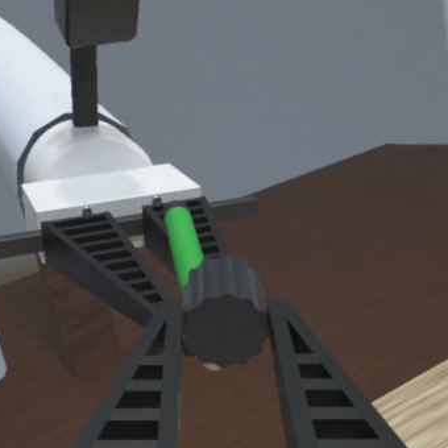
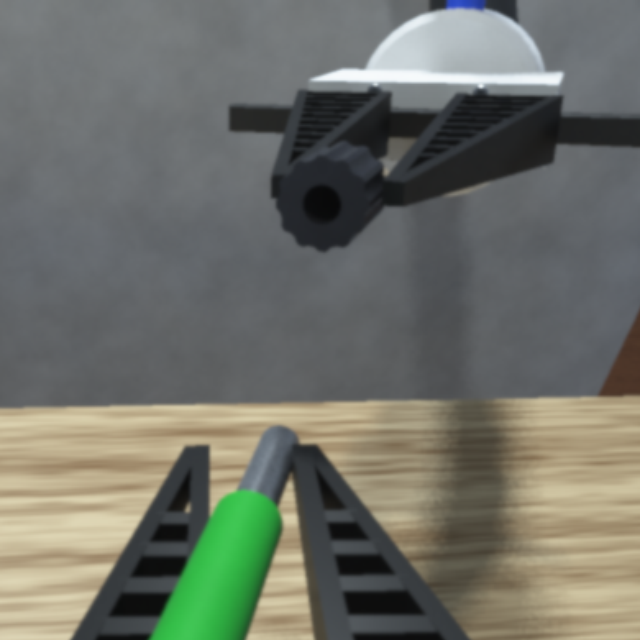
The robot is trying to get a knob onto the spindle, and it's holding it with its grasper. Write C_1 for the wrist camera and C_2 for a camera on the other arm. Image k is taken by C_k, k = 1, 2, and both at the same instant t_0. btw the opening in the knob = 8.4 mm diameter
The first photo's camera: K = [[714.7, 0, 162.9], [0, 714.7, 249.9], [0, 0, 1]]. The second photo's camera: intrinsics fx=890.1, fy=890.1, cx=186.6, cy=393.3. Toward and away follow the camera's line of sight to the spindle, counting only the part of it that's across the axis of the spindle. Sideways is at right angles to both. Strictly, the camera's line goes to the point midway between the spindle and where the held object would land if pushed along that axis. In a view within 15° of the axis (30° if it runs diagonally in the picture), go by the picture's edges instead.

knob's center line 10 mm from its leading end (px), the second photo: (333, 195)
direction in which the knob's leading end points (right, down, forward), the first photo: [0.04, -0.44, 0.90]
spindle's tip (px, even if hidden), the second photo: (280, 442)
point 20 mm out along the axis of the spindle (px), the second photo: (296, 405)
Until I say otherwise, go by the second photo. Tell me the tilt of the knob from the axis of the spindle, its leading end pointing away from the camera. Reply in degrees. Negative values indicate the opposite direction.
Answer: 5
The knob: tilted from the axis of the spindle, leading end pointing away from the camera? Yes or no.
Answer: yes
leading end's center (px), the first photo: (222, 290)
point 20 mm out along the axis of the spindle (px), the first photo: (226, 403)
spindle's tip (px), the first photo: (215, 361)
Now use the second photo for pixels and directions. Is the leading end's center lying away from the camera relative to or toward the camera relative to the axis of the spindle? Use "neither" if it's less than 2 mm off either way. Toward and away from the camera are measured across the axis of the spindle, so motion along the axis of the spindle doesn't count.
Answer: toward
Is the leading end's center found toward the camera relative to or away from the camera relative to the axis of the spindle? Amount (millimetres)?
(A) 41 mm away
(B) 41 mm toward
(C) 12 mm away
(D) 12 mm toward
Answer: B
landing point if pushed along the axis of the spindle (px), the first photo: (206, 242)
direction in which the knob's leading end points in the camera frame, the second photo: [-0.39, 0.38, -0.84]
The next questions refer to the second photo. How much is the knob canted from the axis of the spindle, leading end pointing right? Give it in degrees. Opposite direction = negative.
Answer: -6
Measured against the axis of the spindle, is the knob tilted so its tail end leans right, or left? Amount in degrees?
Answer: right, 6 degrees
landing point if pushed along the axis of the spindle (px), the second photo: (303, 230)
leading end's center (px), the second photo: (321, 204)
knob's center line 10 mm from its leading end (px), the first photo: (224, 310)
